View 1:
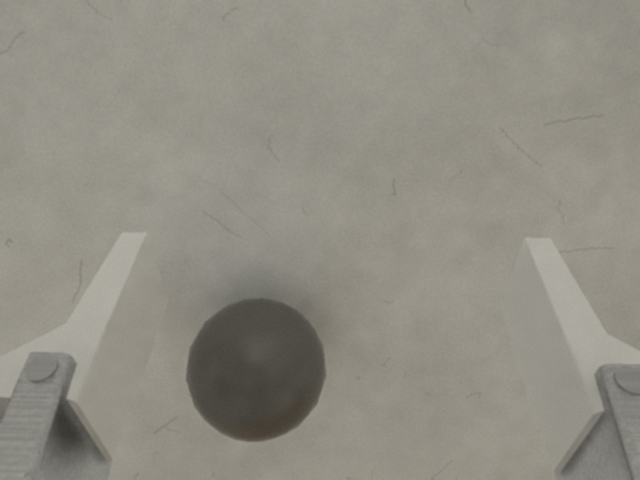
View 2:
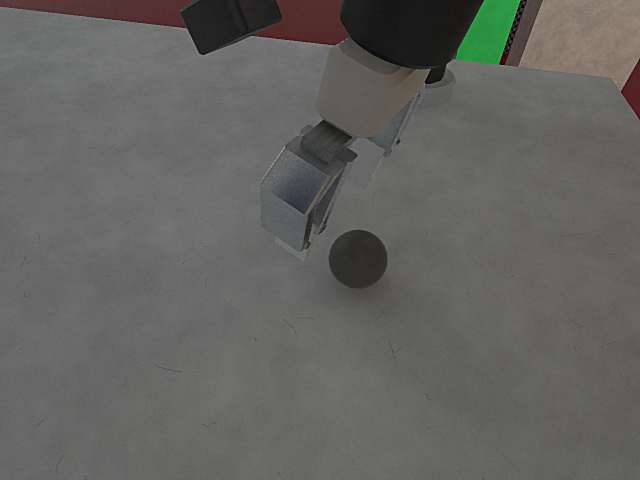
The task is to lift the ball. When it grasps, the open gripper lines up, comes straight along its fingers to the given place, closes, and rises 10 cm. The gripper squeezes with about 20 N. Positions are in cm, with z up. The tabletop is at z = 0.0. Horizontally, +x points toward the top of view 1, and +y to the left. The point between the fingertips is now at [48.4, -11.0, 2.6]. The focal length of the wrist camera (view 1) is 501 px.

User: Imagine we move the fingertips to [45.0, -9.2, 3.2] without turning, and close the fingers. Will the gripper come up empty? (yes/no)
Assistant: yes

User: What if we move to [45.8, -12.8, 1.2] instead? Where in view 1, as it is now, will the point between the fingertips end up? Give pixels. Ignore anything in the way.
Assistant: [401, 331]

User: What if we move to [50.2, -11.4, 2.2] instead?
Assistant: [353, 189]

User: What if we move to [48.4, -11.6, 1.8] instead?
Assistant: [362, 253]

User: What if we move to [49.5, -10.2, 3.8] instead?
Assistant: [294, 254]
